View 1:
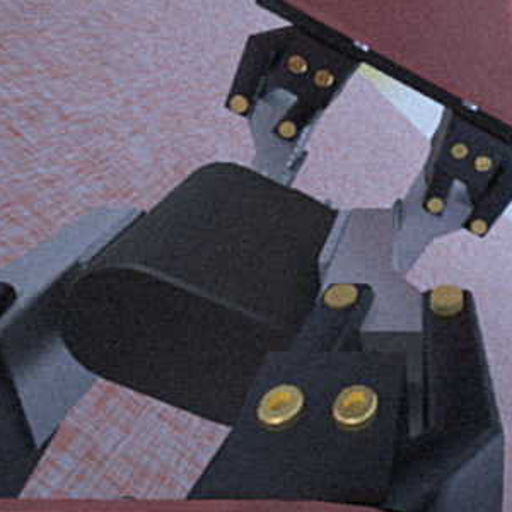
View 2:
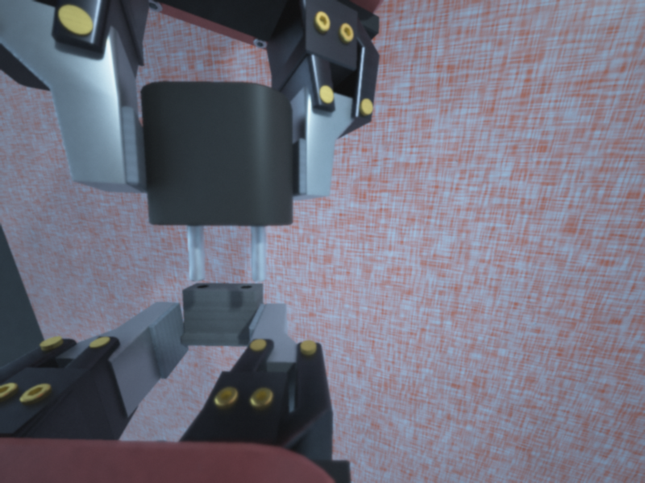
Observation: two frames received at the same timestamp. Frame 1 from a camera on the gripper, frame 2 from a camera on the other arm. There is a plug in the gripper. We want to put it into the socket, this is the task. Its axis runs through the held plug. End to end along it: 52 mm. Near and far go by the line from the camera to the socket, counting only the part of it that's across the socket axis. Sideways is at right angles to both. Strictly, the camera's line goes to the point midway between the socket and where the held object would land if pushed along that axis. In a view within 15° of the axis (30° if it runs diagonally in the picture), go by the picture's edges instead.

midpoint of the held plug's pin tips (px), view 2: (228, 280)
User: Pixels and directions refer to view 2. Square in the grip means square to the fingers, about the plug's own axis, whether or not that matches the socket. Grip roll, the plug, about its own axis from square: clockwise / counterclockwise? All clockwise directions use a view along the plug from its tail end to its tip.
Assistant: clockwise
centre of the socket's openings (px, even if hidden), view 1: (307, 268)
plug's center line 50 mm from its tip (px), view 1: (190, 343)
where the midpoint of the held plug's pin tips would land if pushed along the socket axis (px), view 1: (305, 169)
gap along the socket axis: 11 mm
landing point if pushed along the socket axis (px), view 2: (229, 313)
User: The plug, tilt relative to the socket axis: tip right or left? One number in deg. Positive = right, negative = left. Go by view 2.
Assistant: 0.0
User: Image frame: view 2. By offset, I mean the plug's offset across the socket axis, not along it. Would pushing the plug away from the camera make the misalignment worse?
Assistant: No
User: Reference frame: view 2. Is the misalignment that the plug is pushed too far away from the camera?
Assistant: No
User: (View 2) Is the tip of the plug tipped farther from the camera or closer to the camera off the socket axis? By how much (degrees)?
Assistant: farther, 0.3°
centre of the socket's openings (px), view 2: (224, 286)
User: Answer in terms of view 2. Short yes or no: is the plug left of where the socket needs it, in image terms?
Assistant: No
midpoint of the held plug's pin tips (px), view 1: (292, 189)
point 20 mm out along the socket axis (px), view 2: (223, 241)
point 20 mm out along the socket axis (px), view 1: (284, 319)
